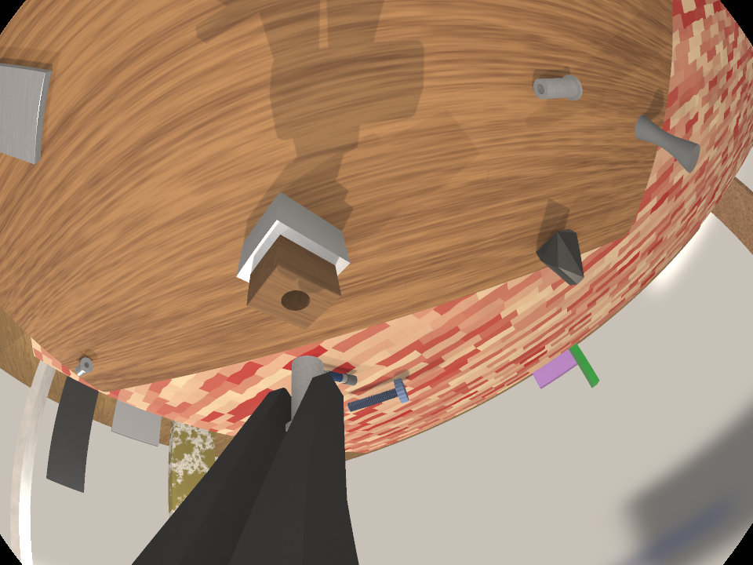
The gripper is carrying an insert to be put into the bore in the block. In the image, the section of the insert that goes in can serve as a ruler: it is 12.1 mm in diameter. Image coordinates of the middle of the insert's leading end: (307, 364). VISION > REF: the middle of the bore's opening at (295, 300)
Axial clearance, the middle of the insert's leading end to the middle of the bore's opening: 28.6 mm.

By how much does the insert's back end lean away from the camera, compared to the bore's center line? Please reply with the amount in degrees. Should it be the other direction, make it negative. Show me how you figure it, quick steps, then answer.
If it were straight, the insert would be seen about 60° from end-on
It's seen about 55° from end-on
Its back end leans 60 - 55 = 5° closer to the camera, so its tip points farther from the camera
=> -5
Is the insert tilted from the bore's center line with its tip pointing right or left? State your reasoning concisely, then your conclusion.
Tip at (307, 364)
10 mm back along its center line: (308, 387)
If it were straight, that would be at (310, 388)
The difference has a component of 2.1 px left
At about 2.75 px/mm, that's 2.1 / 2.75 = 0.8 mm
Its back end leans asin(0.8 / 10) = 5° that way, so its tip points right
=> Right
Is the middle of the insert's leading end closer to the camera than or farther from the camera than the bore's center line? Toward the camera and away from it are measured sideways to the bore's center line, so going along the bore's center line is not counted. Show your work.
Tip at (307, 364), bore at (295, 300)
Gap along the axis ≈ 28.6 mm
Pushed straight in, it lands at (302, 309)
Its miss has a component of 8.7 px farther from the camera
Scale that way ≈ 1.54 px/mm
Offset = 8.7 / 1.54 = 5.6 mm
=> Farther
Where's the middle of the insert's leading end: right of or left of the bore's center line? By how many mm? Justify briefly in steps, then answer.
Tip at (307, 364), bore at (295, 300)
Gap along the axis ≈ 28.6 mm
Pushed straight in, it lands at (302, 309)
Its miss has a component of 6.2 px right
Scale that way ≈ 2.26 px/mm
Offset = 6.2 / 2.26 = 2.7 mm
=> Right, 2.7 mm
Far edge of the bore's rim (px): (296, 310)
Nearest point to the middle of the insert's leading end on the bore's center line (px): (299, 357)
